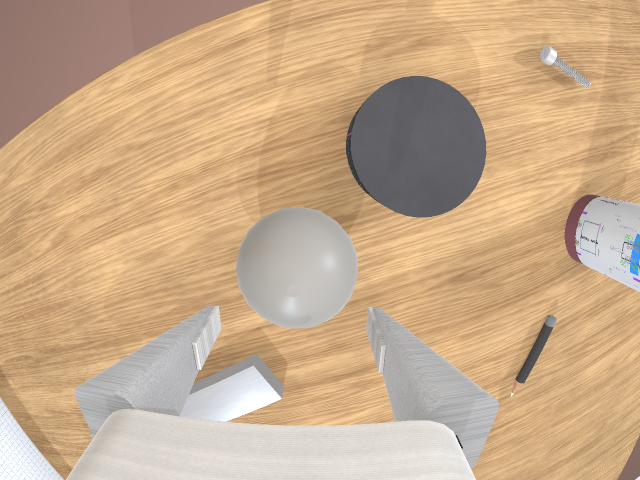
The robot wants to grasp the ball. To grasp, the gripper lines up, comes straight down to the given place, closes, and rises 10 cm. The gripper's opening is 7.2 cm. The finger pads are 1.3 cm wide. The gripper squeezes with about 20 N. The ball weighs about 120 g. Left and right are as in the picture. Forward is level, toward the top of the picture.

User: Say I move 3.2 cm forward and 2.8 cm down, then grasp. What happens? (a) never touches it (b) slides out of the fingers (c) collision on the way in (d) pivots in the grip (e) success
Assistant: b
